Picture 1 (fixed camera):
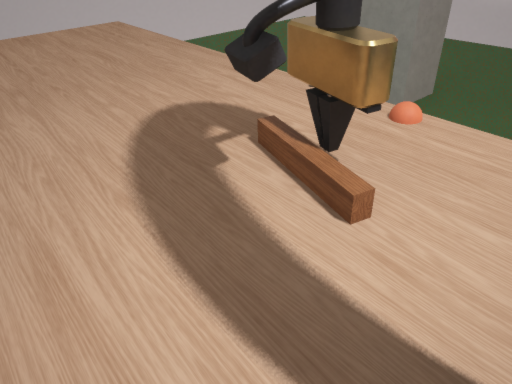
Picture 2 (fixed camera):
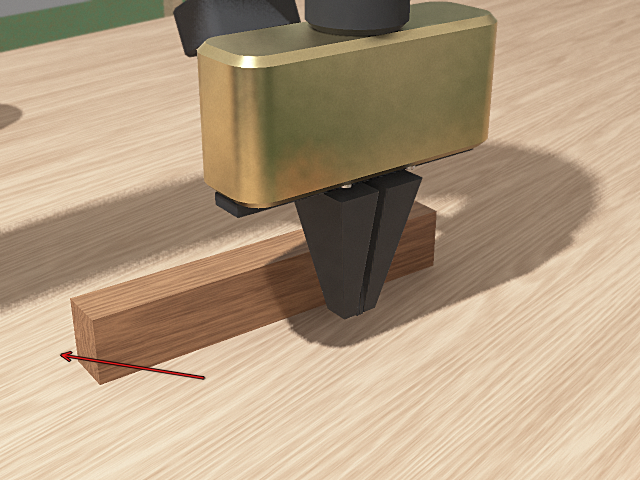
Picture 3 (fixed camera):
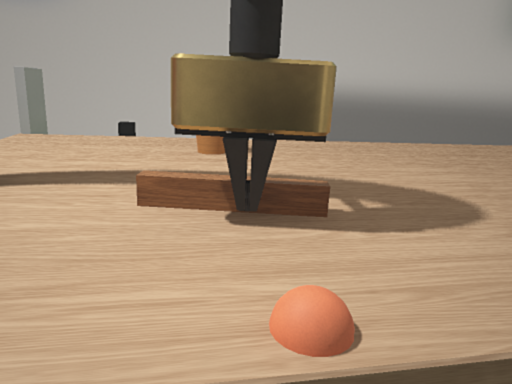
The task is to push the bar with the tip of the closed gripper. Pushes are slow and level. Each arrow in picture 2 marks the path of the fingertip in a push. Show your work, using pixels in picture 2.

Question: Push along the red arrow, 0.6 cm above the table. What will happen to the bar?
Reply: Center of mass: (271, 280)
Path: (203, 377) to (62, 355)
Looking along the push, its line passes 7.2 cm left of the center of mass.
Pushing on the left turns it clockwise.
Answer: It slides, and turns clockwise by about 15° (seen from above).
